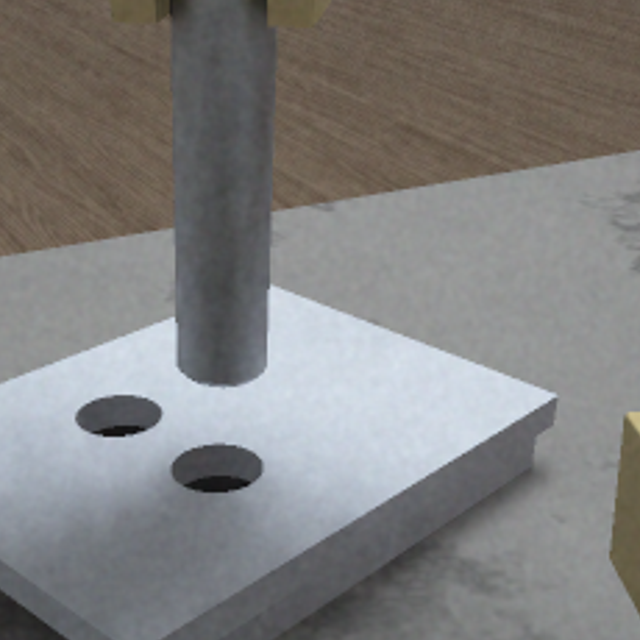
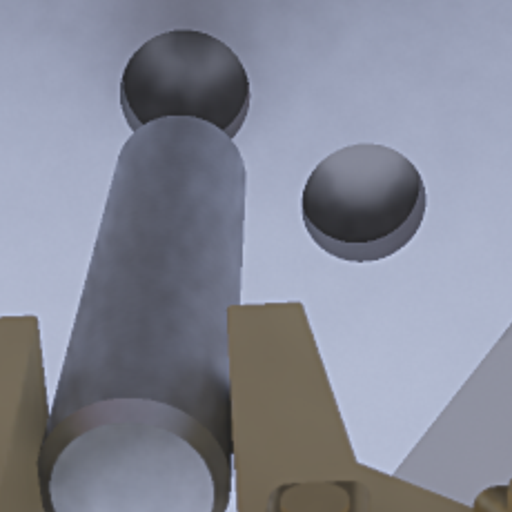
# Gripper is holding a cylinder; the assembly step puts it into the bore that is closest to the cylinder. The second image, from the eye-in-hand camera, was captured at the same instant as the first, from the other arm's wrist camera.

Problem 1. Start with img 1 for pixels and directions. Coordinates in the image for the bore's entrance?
(217, 467)
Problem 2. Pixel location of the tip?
(221, 370)
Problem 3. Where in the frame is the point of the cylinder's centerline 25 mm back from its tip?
(222, 243)
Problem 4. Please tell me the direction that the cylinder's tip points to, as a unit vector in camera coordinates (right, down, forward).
[-0.05, 0.83, 0.56]
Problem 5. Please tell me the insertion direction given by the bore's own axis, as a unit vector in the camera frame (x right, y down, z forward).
[-0.01, 0.82, 0.57]
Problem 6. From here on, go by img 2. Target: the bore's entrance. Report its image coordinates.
(185, 95)
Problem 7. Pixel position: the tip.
(181, 174)
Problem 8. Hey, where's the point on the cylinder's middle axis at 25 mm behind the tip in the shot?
(169, 251)
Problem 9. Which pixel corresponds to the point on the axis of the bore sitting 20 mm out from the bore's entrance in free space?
(182, 140)
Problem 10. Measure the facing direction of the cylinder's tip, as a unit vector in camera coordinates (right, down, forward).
[0.02, -0.52, 0.85]
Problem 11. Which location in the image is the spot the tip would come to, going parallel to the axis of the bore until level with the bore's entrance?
(183, 130)
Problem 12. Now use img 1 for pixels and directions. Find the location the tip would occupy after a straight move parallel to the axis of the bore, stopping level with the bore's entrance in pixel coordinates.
(225, 454)
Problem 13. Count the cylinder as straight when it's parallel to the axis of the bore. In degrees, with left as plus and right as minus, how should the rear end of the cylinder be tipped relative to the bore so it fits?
+2°
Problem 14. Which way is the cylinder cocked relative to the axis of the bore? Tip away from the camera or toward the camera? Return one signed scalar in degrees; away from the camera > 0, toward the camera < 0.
-1
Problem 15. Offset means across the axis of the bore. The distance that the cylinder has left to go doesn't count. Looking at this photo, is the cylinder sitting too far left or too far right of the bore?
It's sitting too far right.
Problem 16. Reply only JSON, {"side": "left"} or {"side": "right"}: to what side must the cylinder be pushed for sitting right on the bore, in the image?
{"side": "left"}
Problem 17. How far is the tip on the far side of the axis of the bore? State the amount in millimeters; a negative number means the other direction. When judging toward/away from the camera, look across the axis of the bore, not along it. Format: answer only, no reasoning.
4.8
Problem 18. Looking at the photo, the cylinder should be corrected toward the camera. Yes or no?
Yes
